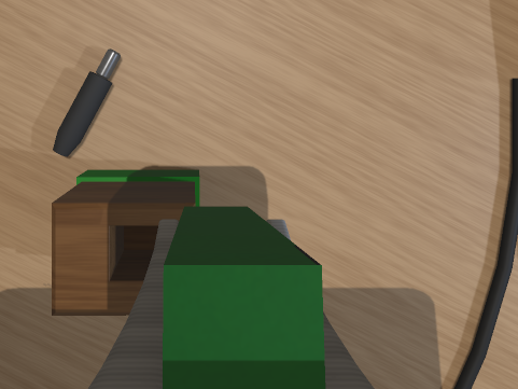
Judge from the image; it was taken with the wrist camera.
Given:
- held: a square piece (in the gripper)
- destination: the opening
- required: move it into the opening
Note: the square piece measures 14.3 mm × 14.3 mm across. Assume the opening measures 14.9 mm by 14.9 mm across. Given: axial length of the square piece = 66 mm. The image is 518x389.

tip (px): [215, 238]
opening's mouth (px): [137, 253]
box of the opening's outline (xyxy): [109, 226, 164, 281]
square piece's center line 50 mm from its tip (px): [231, 298]
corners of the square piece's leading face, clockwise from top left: [184, 206], [247, 206], [247, 271], [184, 271]
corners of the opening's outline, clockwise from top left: [109, 226], [164, 226], [164, 280], [109, 281]
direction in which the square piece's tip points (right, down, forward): [0.00, 0.13, 0.99]
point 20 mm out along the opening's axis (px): [126, 281]
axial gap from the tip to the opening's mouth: 21.8 mm
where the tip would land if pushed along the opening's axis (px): [212, 215]
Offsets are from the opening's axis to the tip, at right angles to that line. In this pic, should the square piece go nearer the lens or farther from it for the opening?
Farther
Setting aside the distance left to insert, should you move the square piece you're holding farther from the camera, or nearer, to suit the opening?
Farther
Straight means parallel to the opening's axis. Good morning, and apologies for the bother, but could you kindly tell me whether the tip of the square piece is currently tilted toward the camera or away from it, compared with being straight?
Away
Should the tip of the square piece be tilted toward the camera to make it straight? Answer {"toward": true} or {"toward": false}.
{"toward": true}
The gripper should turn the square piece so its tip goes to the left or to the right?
So the tip goes to the left.
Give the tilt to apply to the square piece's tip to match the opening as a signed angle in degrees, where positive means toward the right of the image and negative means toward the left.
-2°
